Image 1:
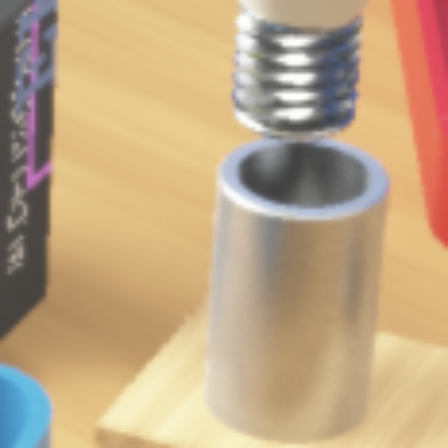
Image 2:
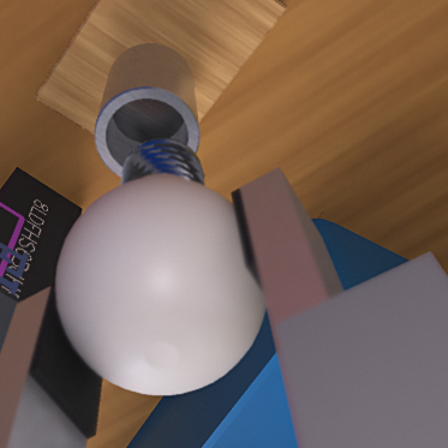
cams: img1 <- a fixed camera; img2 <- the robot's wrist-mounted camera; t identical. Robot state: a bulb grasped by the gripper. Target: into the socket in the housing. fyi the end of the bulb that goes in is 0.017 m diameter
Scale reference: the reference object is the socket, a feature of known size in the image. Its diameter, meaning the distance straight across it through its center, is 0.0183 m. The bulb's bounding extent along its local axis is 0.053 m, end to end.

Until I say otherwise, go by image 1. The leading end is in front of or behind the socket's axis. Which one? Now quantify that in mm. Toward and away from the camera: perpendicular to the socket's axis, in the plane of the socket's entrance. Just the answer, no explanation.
In front, 4.3 mm
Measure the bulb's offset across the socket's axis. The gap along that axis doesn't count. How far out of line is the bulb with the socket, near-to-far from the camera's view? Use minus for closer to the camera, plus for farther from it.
-4.3 mm
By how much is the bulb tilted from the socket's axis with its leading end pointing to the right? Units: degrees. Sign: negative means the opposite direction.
0
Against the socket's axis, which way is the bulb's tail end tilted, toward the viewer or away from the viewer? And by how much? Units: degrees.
0°
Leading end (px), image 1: (293, 114)
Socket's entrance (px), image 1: (304, 175)
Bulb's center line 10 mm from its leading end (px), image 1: (298, 46)
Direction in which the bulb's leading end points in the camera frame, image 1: [-0.04, 0.78, 0.62]
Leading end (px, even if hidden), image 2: (163, 173)
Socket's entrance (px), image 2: (147, 137)
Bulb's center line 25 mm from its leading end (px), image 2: (162, 239)
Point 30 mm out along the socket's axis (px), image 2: (142, 205)
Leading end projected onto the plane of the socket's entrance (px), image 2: (163, 150)
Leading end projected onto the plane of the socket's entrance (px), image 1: (287, 189)
